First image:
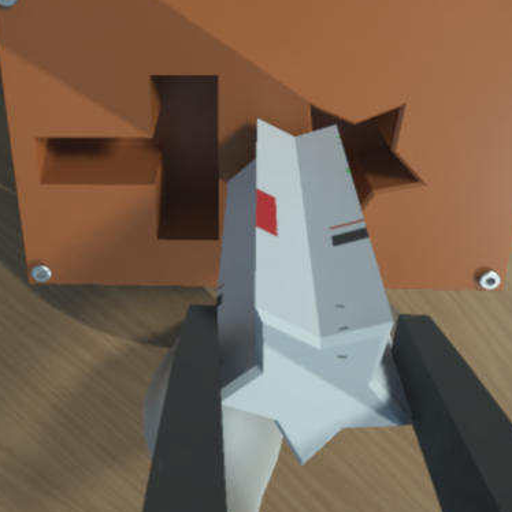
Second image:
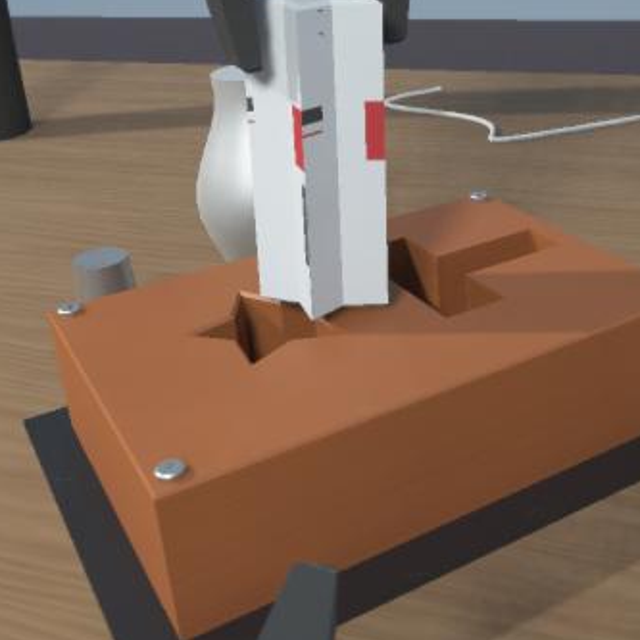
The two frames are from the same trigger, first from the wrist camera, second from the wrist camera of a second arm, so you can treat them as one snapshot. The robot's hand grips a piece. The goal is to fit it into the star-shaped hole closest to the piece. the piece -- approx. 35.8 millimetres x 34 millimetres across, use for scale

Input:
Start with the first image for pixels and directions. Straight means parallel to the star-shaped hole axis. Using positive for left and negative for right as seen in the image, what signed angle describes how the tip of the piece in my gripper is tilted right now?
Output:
-3°
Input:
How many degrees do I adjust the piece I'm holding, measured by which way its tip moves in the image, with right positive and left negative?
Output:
-3°
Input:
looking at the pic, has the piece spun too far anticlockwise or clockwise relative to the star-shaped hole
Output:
clockwise
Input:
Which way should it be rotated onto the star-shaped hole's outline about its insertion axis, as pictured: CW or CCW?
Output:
CCW
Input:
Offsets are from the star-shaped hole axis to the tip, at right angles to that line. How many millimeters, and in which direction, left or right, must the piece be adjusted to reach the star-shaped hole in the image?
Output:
17.2 mm, right
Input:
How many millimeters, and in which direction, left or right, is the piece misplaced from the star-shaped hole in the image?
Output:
17.2 mm, left
